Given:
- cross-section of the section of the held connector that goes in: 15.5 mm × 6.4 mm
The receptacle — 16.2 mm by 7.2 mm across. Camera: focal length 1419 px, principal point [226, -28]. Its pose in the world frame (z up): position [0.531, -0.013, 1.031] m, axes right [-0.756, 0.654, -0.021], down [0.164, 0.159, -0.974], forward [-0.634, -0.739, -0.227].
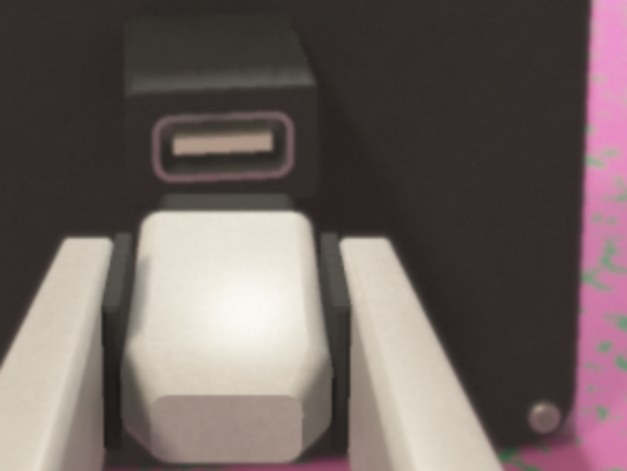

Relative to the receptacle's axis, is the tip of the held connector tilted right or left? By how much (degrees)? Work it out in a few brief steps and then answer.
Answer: Tip at [226, 219]
30 mm back along its center line: [226, 342]
If it were straight, that would be at [246, 345]
The difference has a component of 19.7 px left
At about 10.66 px/mm, that's 19.7 / 10.66 = 1.8 mm
Its tail end leans asin(1.8 / 30) = 3° that way, so its tip points right
Final answer: 3° right
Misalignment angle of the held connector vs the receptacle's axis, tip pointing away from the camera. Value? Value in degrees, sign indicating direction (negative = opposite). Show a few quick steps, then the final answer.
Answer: Tip at [226, 219]
30 mm back along its center line: [226, 342]
If it were straight, that would be at [246, 345]
The difference has a component of 6.6 px closer to the camera
At about 9.72 px/mm, that's 6.6 / 9.72 = 0.7 mm
Its tail end leans asin(0.7 / 30) = 1° that way, so its tip points farther from the camera
Final answer: 1
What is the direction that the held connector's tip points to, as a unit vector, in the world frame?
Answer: [-0.65, -0.76, -0.01]
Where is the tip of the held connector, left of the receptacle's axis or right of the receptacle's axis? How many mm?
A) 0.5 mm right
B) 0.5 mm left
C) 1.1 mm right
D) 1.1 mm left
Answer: D
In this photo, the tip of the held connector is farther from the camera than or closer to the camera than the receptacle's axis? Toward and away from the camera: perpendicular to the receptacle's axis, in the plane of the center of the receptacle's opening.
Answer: farther
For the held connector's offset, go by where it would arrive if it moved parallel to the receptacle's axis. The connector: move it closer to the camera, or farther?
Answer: Closer
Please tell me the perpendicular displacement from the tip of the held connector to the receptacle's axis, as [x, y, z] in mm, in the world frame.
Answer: [-0.7, 0.5, 2.2]
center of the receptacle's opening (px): [223, 146]
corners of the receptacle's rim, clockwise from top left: [158, 122], [287, 117], [287, 170], [160, 176]
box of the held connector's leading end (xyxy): [158, 193, 294, 245]
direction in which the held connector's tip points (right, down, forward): [0.00, -0.21, 0.98]
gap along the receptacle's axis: 17.9 mm
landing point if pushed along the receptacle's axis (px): [217, 163]
